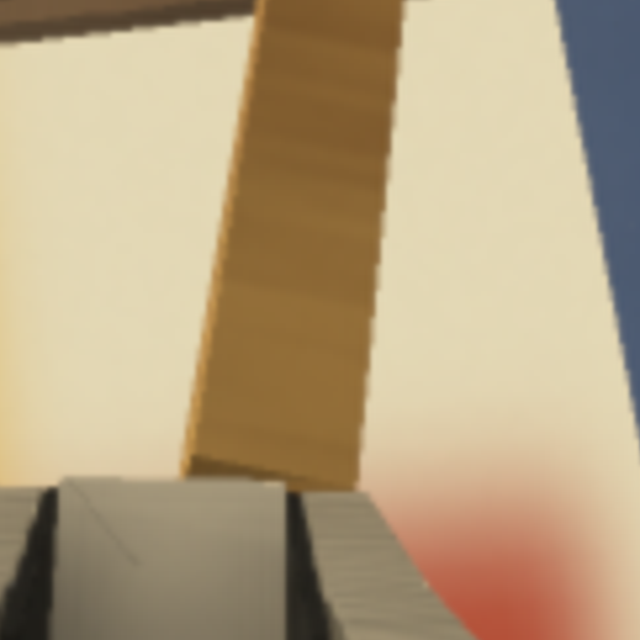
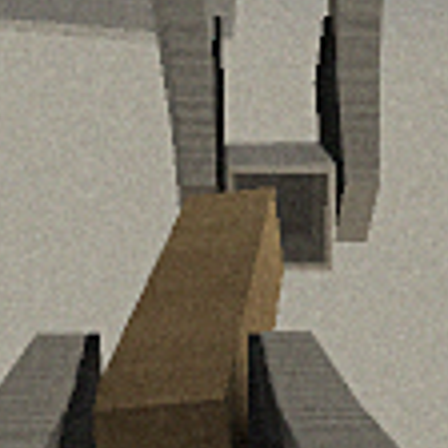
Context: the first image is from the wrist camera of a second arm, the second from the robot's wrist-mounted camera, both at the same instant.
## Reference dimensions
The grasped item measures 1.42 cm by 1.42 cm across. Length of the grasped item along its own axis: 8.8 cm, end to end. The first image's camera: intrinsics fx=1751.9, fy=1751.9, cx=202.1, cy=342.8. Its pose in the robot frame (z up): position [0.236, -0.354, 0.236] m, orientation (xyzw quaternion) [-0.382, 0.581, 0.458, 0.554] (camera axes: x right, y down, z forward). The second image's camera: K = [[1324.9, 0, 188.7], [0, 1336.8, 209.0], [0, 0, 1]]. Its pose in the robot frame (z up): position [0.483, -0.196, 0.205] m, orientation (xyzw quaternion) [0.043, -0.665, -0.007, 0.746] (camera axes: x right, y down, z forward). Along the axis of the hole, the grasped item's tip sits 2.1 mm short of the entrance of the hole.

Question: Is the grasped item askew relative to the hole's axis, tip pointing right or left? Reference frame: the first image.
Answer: Left
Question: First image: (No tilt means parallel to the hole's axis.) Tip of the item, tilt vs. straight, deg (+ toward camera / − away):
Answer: 5°
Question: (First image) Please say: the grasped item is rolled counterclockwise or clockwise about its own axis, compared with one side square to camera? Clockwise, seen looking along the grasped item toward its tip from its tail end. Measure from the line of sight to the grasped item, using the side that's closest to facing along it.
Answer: Counterclockwise
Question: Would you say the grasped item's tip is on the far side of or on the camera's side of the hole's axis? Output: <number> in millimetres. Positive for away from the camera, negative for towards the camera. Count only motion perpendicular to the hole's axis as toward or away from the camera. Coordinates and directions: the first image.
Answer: 2.0
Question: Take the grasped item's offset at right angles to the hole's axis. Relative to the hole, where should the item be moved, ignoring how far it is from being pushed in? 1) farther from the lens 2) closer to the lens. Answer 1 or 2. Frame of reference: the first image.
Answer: 2
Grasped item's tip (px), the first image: [259, 511]
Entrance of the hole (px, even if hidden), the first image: [172, 522]
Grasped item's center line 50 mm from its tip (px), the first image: [315, 90]
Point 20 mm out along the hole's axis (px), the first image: [177, 320]
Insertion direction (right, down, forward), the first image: [-0.02, 0.87, -0.50]
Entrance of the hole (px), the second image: [280, 219]
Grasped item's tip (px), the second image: [235, 233]
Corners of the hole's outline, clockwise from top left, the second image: [234, 174], [327, 173], [326, 264], [234, 265]
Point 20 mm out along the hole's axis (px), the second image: [290, 243]
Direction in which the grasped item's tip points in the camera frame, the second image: [0.12, -0.25, 0.96]
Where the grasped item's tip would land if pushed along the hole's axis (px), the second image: [235, 231]
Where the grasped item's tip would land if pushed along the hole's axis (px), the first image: [259, 532]
